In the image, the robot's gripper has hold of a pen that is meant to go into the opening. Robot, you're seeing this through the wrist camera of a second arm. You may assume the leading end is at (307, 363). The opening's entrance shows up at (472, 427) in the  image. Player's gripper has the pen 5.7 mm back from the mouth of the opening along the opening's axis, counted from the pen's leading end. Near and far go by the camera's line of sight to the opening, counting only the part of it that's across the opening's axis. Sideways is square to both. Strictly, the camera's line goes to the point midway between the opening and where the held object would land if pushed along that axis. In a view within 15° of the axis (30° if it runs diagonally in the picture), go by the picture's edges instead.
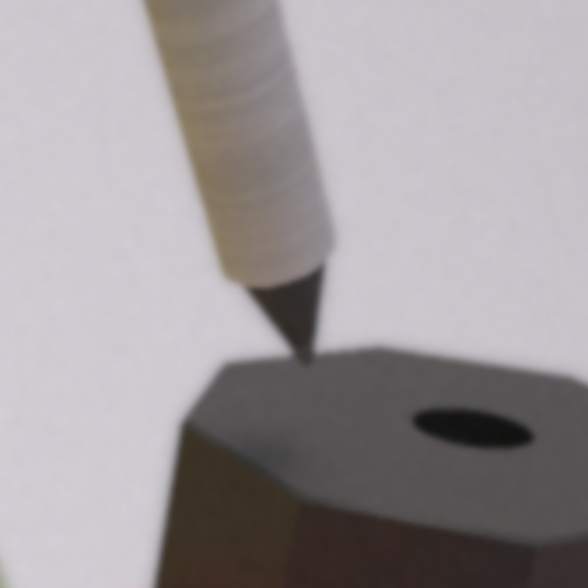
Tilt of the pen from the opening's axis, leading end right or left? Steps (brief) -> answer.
Leading end at (307, 363)
20 mm back along its center line: (252, 153)
If it were straight, that would be at (358, 112)
The difference has a component of 90.7 px left
At about 13.99 px/mm, that's 90.7 / 13.99 = 6.5 mm
Its tail end leans asin(6.5 / 20) = 19° that way, so its leading end points right
=> Right
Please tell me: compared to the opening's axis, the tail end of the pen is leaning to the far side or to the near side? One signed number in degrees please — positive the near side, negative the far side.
21
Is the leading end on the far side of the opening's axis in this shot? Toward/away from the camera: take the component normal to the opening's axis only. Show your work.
Leading end at (307, 363), opening at (472, 427)
Gap along the axis ≈ 5.7 mm
Pushed straight in, it lands at (294, 429)
Its miss has a component of 28.4 px to the near side
Scale that way ≈ 4.15 px/mm
Offset = 28.4 / 4.15 = 6.8 mm
=> No
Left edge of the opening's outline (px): (410, 418)
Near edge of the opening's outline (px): (470, 447)
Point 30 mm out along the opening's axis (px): (565, 54)
